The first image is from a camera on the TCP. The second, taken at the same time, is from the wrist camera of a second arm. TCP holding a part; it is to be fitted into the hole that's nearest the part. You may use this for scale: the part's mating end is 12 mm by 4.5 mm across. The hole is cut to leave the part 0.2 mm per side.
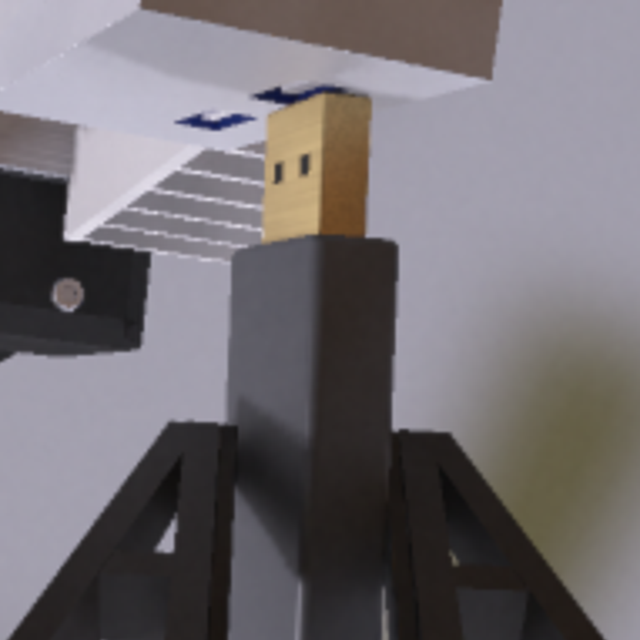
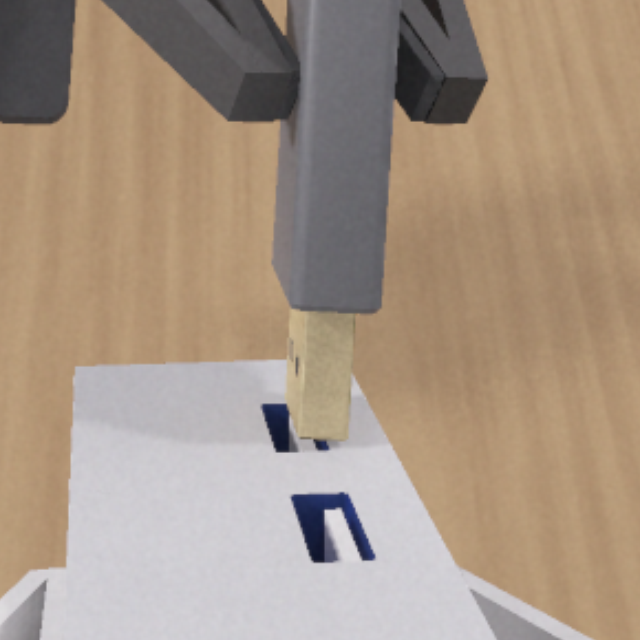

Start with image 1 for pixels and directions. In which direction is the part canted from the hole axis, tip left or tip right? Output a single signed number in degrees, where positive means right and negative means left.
-5.0

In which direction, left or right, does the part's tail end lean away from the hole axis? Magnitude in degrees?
Right, 5.0°

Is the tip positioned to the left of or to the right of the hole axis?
Right

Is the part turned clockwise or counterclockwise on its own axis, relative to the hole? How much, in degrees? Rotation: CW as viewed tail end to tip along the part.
Clockwise, 2.1°

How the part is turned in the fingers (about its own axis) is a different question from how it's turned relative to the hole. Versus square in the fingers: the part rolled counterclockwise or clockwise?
Clockwise
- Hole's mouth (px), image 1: (298, 93)
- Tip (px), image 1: (318, 104)
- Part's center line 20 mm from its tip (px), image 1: (308, 337)
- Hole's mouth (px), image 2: (293, 426)
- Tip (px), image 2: (315, 419)
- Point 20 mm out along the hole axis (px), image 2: (291, 212)
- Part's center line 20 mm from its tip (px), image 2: (328, 203)
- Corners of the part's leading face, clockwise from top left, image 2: (284, 399), (331, 401), (348, 442), (297, 439)
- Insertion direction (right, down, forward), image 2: [0.02, 1.00, 0.09]
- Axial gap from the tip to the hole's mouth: 0.6 mm
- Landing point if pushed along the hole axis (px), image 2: (315, 426)
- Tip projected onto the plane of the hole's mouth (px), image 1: (318, 98)
